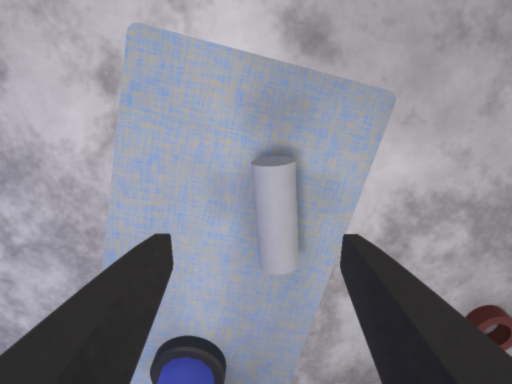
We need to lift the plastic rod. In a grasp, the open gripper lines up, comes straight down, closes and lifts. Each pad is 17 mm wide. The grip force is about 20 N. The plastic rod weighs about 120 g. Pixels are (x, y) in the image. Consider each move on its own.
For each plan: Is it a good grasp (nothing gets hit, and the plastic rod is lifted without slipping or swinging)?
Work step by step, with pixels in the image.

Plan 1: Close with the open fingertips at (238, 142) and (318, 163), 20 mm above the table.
Way in: clear.
The fingers overlap it by 21 mm from their tips.
They meet a corner or a slope.
That's too steep for friction to hold.
Answer: No

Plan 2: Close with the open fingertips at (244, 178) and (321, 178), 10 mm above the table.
Way in: clear.
The fingers overlap it by 31 mm from their tips.
Width at the pads: 40 mm
Once gripped, the pads press on it head-on.
Weight: about 120 g
Center of mass: (276, 215), 34 mm horizontally from the middle of where it's gripped
The pads can hold that.
Answer: Yes

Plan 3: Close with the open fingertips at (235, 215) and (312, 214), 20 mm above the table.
Way in: clear.
The fingers overlap it by 20 mm from their tips.
Width at the pads: 41 mm
Once gripped, the pads press on it about 5° from head-on.
Weight: about 120 g
Center of mass: (276, 215), 1 mm horizontally from the middle of where it's gripped
The pads can hold that.
Answer: Yes
